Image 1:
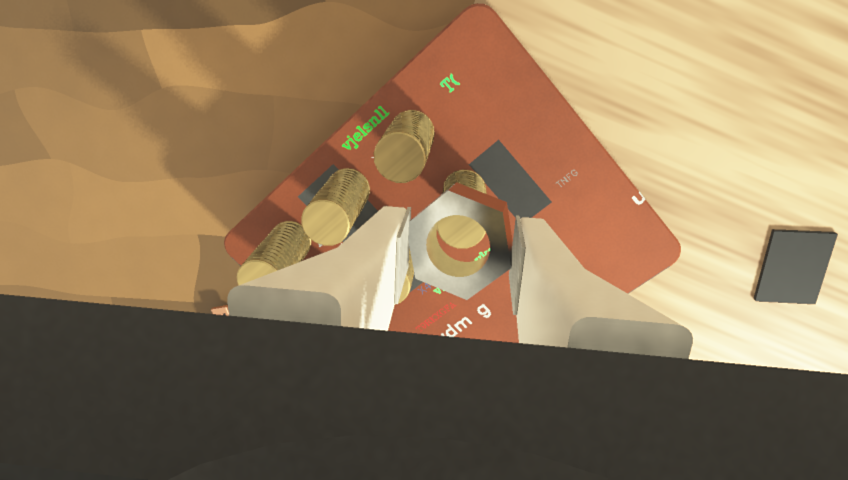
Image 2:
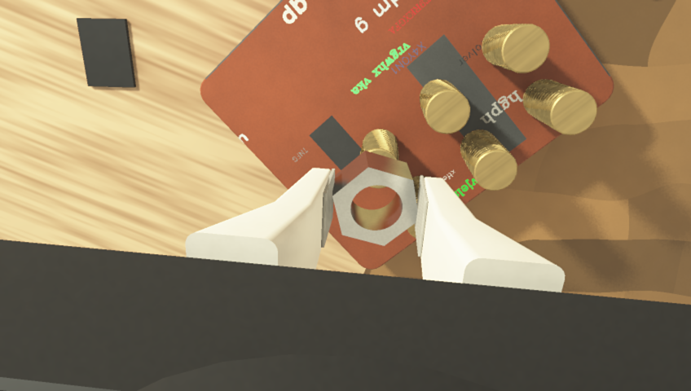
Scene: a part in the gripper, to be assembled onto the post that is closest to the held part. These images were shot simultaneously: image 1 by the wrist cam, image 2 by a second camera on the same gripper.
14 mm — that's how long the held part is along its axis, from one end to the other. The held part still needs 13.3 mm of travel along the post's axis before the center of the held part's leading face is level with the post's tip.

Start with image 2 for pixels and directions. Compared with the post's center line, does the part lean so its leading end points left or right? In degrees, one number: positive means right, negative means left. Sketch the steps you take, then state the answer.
Leading end at (372, 188)
10 mm back along its center line: (375, 202)
If it were straight, that would be at (371, 199)
The difference has a component of 4.1 px right
At about 3.07 px/mm, that's 4.1 / 3.07 = 1.3 mm
Its back end leans asin(1.3 / 10) = 7° that way, so its leading end points left
So: -7
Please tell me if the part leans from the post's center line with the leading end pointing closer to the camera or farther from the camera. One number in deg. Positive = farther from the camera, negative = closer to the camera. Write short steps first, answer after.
Leading end at (372, 188)
10 mm back along its center line: (375, 202)
If it were straight, that would be at (371, 199)
The difference has a component of 3.7 px farther from the camera
At about 2.87 px/mm, that's 3.7 / 2.87 = 1.3 mm
Its back end leans asin(1.3 / 10) = 7° that way, so its leading end points closer to the camera
So: -7
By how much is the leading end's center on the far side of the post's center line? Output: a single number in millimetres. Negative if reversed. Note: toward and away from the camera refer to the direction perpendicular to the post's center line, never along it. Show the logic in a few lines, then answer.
Image 2: leading end at (372, 188), post at (378, 169)
Image 1: leading end at (465, 233), post at (461, 226)
Let g be the gap along the axis, d the offset away from image 2's camera, and s the offset to the right in image 2
s ≈ -1.2 mm
In image 2 it looks 6.9 mm out along the axis: 0.29 g + 0.96 d + 0.01 s = 6.9
In image 1 it looks 2.0 mm out along the axis: 0.37 g - 0.93 d - 0.01 s = 2.0
Solving: g = 13.3 mm, d = 3.2 mm
So: +3.2
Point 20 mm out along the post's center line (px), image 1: (459, 253)
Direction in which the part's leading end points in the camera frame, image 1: [0.21, -0.25, 0.95]
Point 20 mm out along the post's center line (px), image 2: (376, 186)
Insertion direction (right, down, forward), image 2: [0.09, -0.34, 0.94]
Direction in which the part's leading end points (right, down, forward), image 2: [-0.04, -0.46, 0.89]
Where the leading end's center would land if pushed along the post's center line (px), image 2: (374, 177)
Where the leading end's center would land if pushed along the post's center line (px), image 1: (466, 216)
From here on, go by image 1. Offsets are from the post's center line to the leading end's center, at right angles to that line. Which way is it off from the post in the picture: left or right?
Right
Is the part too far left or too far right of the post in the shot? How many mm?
Right, 1.3 mm
